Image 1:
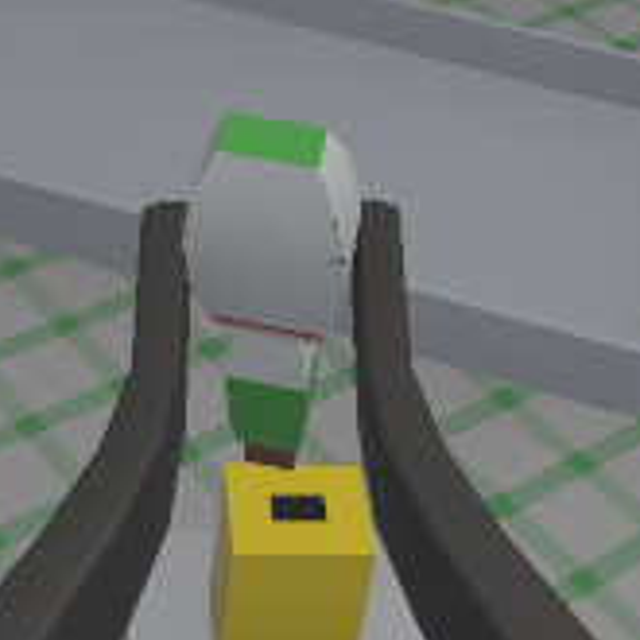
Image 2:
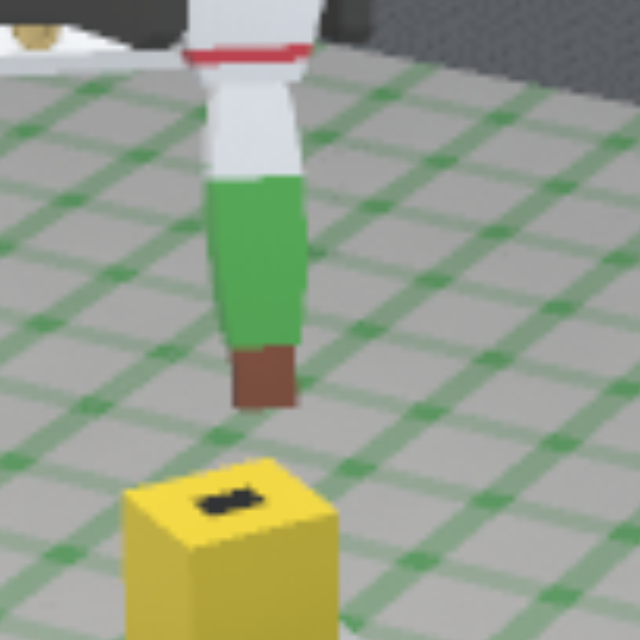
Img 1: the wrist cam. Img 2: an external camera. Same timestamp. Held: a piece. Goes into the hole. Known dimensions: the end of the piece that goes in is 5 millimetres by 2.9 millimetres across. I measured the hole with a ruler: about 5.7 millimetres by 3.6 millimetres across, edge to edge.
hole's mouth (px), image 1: x=298, y=508
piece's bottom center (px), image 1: x=271, y=453
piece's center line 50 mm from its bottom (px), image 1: x=272, y=161
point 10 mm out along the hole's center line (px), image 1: x=309, y=436
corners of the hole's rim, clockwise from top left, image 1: x=269, y=494, x=323, y=495, x=328, y=521, x=272, y=521
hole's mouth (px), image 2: x=230, y=501
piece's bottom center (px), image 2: x=265, y=408
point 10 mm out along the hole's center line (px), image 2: x=228, y=392
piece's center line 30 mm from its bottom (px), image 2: x=245, y=39
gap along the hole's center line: 7.7 mm
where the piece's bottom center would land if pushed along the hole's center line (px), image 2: x=266, y=492
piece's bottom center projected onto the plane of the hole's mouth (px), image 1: x=264, y=509

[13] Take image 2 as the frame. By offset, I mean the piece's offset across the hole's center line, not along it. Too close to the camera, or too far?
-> Too far.

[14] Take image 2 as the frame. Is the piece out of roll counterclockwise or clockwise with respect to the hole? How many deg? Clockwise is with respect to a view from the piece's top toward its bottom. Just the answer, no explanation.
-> clockwise, 17°

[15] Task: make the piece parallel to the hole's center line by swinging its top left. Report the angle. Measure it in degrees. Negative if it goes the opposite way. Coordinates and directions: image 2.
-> -2

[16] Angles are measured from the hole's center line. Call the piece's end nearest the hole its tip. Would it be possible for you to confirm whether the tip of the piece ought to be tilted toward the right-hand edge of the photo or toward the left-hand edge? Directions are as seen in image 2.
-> It ought to be tilted toward the left-hand edge.

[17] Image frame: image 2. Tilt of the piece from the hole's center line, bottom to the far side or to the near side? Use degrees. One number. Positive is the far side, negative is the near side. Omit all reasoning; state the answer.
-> -20

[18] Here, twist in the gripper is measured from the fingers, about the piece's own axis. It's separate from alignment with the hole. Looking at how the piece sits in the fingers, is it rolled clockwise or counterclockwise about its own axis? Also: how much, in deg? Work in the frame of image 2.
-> clockwise, 13°

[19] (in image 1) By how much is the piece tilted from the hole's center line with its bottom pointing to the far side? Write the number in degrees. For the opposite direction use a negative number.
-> 20

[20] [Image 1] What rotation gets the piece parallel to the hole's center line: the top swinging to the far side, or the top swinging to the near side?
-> far side

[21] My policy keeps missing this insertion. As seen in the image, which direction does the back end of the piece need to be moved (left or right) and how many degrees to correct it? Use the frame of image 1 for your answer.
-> Right, 3 degrees

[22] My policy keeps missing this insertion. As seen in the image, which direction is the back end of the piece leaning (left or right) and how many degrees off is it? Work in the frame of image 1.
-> Left, 3 degrees
